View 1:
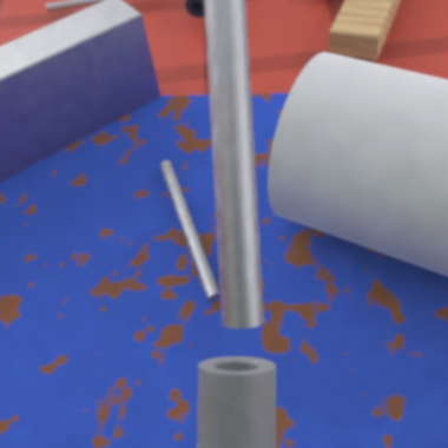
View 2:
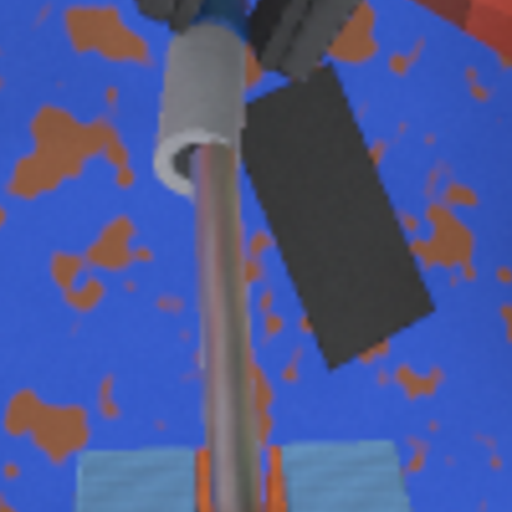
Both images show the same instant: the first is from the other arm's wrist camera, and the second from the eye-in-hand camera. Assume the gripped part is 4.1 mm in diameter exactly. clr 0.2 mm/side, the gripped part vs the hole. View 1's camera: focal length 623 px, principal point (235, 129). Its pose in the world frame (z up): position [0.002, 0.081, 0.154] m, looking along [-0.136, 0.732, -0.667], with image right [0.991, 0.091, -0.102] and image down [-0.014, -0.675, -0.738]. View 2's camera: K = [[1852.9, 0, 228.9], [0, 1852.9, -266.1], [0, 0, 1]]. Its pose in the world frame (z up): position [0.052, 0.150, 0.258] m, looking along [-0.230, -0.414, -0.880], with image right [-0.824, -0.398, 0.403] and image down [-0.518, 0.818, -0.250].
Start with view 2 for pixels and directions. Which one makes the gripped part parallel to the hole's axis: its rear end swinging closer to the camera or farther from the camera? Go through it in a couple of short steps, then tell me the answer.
If it were straight, the gripped part would be seen about 41° from end-on
It's seen about 38° from end-on
Its rear end leans 41 - 38 = 3° closer to the camera, so its tip points farther from the camera
Final answer: Farther
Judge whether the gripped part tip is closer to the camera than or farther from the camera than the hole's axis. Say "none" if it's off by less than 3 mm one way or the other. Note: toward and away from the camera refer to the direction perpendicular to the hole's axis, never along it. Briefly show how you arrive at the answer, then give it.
View 2: tip at (213, 160), hole at (196, 164)
View 1: tip at (242, 322), hole at (236, 365)
Let g be the gap along the axis, d the offset away from view 2's camera, and s the offset to the right in view 2
s ≈ 1.6 mm
In view 2 it looks -0.5 mm out along the axis: 0.66 g + 0.75 d = -0.5
In view 1 it looks 3.9 mm out along the axis: 0.97 g + 0.21 d - 0.09 s = 3.9
Solving: g = 5.3 mm, d = -5.4 mm
Final answer: Closer
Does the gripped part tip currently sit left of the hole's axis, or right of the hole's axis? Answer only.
Right
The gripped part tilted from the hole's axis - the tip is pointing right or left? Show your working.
Tip at (213, 160)
30 mm back along its center line: (229, 407)
If it were straight, that would be at (192, 423)
The difference has a component of 36.1 px right
At about 13.1 px/mm, that's 36.1 / 13.1 = 2.8 mm
Its rear end leans asin(2.8 / 30) = 5° that way, so its tip points left
Final answer: Left
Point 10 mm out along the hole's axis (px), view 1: (237, 267)
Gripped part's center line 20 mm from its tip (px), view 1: (231, 118)
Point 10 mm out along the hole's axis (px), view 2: (189, 239)
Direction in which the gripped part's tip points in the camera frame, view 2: [-0.05, -0.42, 0.91]
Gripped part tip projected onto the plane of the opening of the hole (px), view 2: (217, 122)
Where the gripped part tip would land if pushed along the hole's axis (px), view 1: (242, 378)
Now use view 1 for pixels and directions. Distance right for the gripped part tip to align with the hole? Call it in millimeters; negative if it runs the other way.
-0.6
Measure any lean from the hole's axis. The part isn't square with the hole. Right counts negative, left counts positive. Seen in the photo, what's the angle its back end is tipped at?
3°
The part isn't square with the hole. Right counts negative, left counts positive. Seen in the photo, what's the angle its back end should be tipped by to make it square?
-3°
